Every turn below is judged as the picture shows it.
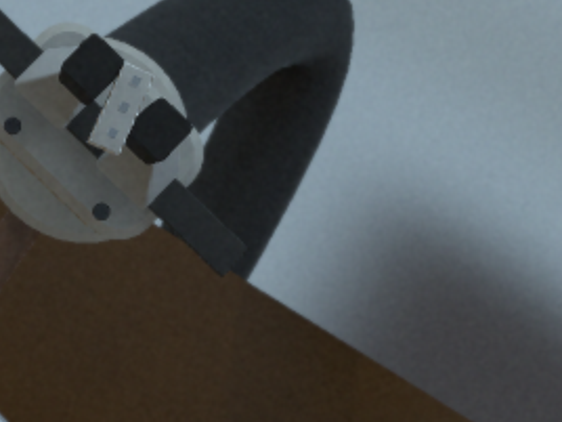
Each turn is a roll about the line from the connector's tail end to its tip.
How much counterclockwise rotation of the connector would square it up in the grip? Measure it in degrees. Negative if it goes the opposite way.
-20
